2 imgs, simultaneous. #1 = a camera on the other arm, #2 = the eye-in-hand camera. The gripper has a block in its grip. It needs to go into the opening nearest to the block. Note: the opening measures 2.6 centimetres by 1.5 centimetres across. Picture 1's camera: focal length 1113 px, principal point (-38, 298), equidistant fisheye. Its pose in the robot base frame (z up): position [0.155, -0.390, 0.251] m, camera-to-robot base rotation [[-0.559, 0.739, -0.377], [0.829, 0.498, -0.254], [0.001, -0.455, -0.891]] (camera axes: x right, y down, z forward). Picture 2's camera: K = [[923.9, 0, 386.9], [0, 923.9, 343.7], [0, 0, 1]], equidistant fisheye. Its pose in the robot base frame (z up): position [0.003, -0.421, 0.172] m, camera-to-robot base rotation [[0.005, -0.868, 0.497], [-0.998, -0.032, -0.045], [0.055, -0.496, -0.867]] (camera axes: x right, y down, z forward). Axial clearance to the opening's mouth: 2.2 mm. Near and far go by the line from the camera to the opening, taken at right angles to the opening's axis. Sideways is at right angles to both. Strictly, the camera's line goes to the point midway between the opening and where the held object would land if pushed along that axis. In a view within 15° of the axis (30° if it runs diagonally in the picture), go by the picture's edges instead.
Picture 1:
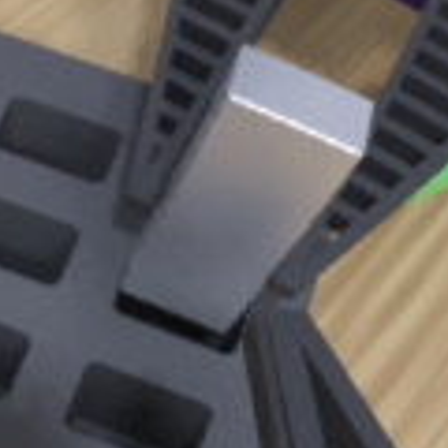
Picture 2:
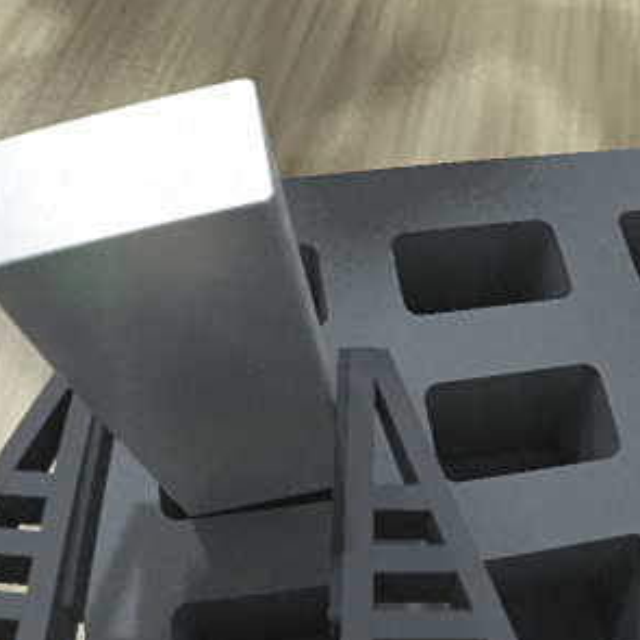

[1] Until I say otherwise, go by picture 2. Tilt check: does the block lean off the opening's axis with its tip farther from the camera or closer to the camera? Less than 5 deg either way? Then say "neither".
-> neither

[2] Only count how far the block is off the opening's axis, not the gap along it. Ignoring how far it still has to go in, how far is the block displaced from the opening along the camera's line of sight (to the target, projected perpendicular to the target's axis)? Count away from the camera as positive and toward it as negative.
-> -1.5 mm

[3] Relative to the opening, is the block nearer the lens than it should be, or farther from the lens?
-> Nearer

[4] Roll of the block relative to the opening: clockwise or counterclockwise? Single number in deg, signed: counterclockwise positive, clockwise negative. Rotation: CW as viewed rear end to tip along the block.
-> +2

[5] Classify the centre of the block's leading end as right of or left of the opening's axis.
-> right

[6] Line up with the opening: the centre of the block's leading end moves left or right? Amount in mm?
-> left, 1.5 mm

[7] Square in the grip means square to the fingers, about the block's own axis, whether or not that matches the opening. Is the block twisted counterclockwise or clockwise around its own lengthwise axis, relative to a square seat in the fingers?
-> counterclockwise

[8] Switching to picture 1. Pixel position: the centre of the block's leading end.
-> (180, 288)

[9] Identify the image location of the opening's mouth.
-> (183, 302)

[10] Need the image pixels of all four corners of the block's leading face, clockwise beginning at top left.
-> (136, 243), (239, 287), (224, 334), (119, 290)

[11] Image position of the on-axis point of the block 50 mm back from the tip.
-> (273, 145)

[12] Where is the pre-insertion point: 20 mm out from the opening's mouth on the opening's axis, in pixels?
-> (202, 252)

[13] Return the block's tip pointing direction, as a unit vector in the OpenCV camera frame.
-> [-0.13, 0.45, 0.88]

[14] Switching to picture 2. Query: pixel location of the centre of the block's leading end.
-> (264, 459)

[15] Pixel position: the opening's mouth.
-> (253, 457)

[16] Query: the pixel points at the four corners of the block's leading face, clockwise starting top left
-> (177, 436), (340, 401), (357, 482), (188, 517)

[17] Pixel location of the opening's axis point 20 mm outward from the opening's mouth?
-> (240, 389)

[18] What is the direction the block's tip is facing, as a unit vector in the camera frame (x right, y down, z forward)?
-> [0.06, 0.43, 0.90]

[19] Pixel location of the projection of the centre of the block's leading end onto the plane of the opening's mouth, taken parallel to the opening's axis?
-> (265, 465)

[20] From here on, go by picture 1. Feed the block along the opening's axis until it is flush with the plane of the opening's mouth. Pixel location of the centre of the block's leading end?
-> (178, 294)
